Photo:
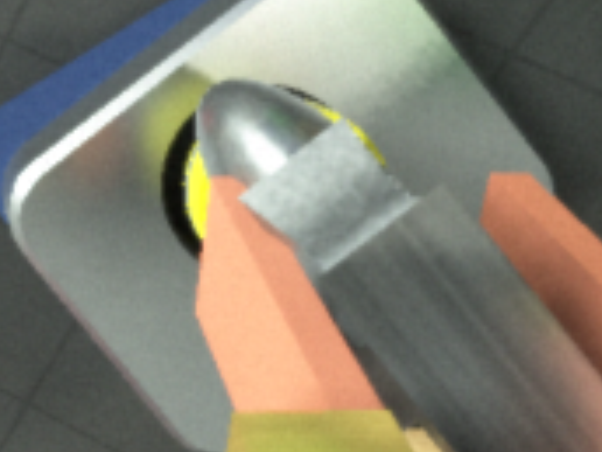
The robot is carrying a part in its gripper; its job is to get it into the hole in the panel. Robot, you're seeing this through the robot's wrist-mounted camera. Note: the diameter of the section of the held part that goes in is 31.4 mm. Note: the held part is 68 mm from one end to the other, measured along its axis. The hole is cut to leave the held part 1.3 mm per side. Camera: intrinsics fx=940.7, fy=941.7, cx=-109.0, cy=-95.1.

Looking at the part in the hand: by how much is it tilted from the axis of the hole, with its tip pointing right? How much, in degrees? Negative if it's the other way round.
0
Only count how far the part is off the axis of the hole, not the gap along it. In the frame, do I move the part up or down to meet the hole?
down
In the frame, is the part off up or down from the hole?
up
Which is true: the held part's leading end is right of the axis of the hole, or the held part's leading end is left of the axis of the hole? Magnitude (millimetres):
0 mm
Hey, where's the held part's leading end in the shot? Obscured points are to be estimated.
(261, 172)
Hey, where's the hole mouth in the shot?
(262, 183)
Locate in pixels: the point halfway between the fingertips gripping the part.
(352, 238)
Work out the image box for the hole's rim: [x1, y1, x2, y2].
[166, 89, 358, 276]
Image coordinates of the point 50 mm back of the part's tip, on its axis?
(419, 314)
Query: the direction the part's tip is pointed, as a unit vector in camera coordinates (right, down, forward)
[0.00, -0.07, 1.00]
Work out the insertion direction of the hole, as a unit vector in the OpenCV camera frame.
[0.01, -0.07, 1.00]
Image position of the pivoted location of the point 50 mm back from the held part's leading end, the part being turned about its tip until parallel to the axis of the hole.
(418, 315)
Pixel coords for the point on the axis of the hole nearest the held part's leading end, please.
(262, 184)
